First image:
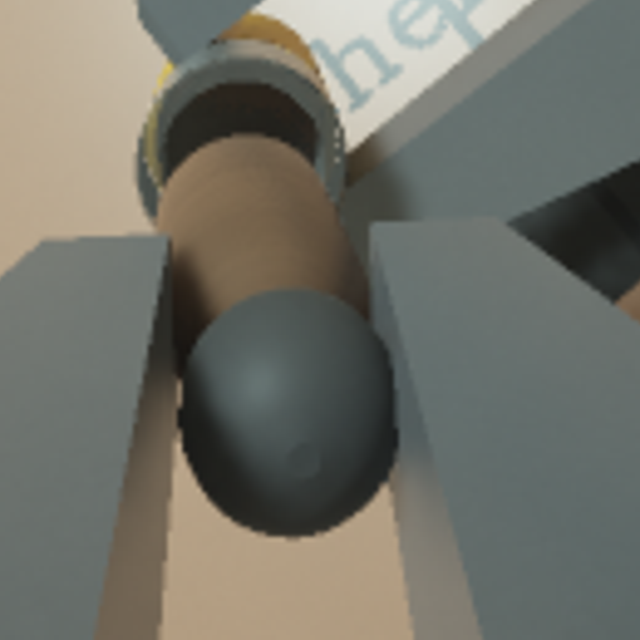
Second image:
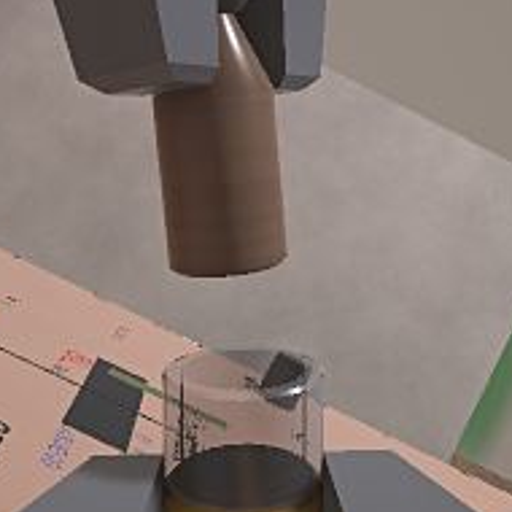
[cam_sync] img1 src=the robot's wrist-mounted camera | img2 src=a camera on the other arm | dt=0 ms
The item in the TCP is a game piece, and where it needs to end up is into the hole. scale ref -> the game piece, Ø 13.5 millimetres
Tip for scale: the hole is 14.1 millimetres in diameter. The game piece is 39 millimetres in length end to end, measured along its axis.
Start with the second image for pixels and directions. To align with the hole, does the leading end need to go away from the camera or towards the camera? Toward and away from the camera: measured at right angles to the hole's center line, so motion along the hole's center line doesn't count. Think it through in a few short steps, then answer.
Leading end at (229, 264), hole at (243, 368)
Gap along the axis ≈ 11.7 mm
Pushed straight in, it lands at (229, 365)
Its miss has a component of 3.1 px away from the camera
Scale that way ≈ 2.8 px/mm
Offset = 3.1 / 2.8 = 1.1 mm
So: towards
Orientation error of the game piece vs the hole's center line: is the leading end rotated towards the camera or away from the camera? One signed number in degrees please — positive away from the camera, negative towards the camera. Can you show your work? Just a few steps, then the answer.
If it were straight, the game piece would be seen about 79° from end-on
It's seen about 78° from end-on
Its back end leans 79 - 78 = 1° towards the camera, so its leading end points away from the camera
So: 1
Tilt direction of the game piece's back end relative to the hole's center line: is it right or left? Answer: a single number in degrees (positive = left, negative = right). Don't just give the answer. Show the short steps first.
Leading end at (229, 264)
10 mm back along its center line: (220, 176)
If it were straight, that would be at (228, 176)
The difference has a component of 7.7 px left
At about 8.91 px/mm, that's 7.7 / 8.91 = 0.9 mm
Its back end leans asin(0.9 / 10) = 5° that way, so its leading end points right
So: 5
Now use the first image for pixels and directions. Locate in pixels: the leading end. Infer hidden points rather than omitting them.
(243, 222)
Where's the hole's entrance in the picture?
(242, 165)
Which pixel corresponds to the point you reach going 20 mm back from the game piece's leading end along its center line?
(268, 319)
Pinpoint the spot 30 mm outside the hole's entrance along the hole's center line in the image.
(244, 264)
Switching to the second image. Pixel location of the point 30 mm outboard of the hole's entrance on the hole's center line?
(241, 102)
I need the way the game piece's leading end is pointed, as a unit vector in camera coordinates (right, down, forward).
[0.09, 0.99, 0.08]
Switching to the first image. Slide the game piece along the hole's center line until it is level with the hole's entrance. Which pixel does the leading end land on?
(243, 188)
